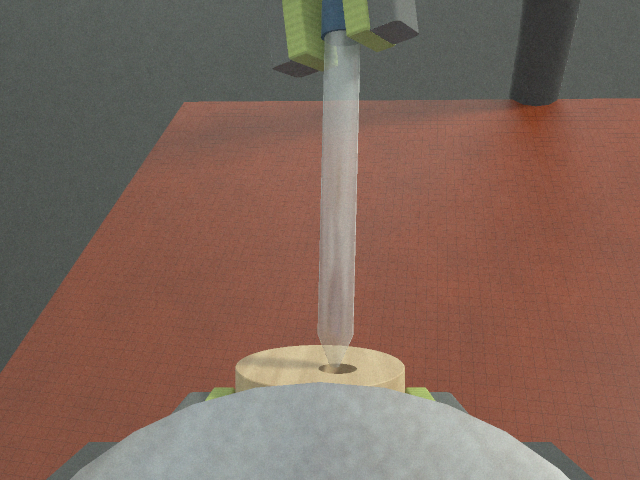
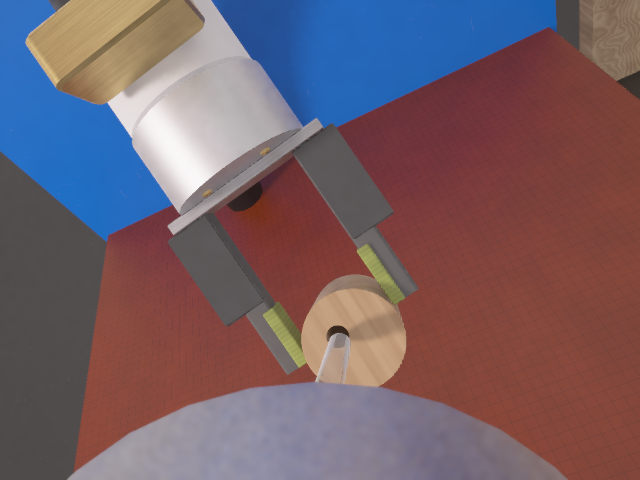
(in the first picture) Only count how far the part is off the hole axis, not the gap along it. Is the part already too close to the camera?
No
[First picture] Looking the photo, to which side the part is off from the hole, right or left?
Left
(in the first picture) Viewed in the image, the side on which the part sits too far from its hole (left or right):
Left
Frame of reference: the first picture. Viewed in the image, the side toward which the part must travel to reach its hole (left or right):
Right
